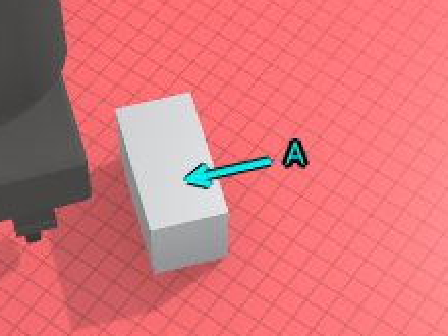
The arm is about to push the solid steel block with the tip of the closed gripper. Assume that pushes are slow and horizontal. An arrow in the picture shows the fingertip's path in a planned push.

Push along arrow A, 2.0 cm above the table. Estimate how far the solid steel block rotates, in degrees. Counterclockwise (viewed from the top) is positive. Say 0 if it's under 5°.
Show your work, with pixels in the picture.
The push goes from (268, 161) to (189, 179).
In the picture, it goes mostly left.
The center of mass is at (171, 183).
The push's line passes through the center of mass.
Pushing left, through the center of mass, slides it with almost no turn.
Answer: 0
